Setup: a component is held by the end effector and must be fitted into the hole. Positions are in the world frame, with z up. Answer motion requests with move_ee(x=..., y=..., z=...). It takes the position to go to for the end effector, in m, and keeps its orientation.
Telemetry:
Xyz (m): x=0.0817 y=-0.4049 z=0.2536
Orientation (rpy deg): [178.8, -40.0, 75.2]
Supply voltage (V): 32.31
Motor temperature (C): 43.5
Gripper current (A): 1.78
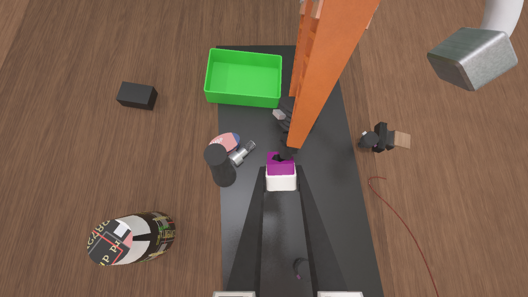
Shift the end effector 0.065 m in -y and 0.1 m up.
move_ee(x=0.0817, y=-0.4699, z=0.3536)
